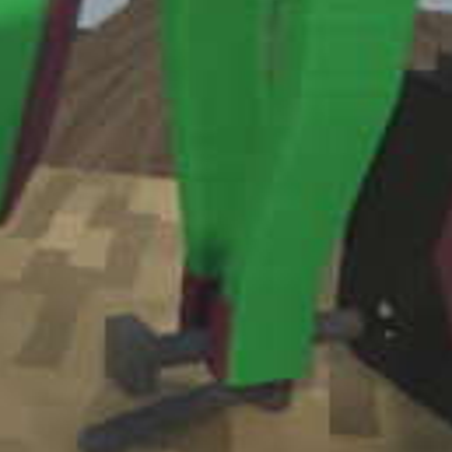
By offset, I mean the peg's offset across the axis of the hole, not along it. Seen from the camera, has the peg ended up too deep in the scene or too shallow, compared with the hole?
Too deep
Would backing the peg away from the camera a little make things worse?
Yes
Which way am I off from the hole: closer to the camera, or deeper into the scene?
Deeper into the scene.
